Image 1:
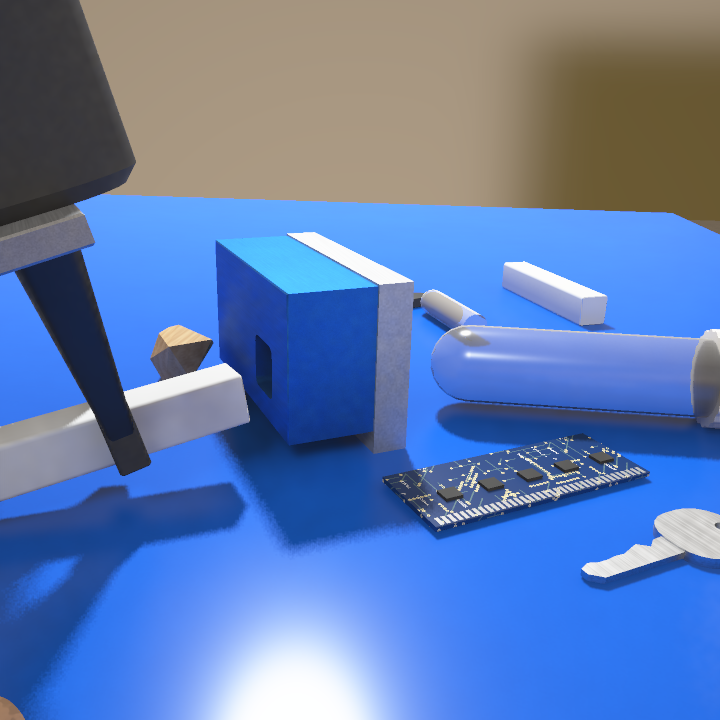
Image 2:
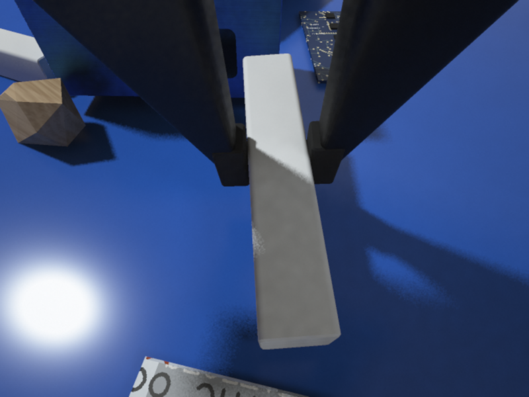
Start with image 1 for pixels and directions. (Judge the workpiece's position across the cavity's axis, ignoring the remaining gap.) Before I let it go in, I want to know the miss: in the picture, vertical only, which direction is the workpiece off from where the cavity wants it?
Down
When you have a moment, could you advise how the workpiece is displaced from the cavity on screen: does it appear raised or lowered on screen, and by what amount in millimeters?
Lowered, 6.7 mm
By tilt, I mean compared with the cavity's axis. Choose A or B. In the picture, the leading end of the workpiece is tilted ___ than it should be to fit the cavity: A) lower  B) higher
B
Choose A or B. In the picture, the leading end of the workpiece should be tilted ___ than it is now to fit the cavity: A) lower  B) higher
A
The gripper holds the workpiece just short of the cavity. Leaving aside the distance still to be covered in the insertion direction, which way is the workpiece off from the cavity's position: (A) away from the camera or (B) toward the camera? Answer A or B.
B
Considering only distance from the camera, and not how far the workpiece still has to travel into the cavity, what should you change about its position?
Move it farther from the camera
